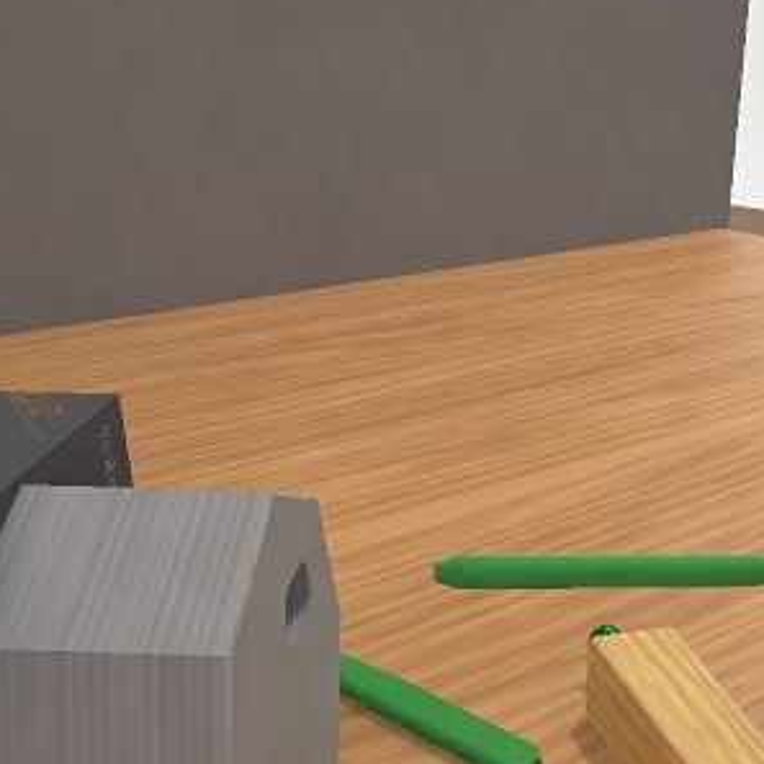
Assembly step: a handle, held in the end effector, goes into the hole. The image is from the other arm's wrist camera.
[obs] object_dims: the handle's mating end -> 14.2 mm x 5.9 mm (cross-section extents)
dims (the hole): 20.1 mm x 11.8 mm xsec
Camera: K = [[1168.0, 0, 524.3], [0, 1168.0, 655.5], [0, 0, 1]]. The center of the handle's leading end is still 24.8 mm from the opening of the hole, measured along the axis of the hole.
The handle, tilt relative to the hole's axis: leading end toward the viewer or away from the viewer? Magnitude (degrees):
11.4 deg toward

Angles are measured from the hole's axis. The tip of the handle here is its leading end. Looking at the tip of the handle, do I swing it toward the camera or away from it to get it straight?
Away

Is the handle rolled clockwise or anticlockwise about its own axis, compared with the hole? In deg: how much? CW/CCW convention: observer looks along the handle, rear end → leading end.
22.3 deg clockwise

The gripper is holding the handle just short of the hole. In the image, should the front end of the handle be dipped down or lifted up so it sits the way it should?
up

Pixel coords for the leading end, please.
(434, 571)

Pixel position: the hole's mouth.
(297, 602)

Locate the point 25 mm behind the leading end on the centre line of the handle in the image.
(570, 570)

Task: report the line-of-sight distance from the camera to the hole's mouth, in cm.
21.6 cm

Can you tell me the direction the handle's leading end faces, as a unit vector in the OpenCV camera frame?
[-0.99, 0.02, -0.16]

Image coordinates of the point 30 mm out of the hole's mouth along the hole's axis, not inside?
(462, 608)

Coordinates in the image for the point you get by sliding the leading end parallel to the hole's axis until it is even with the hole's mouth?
(298, 567)
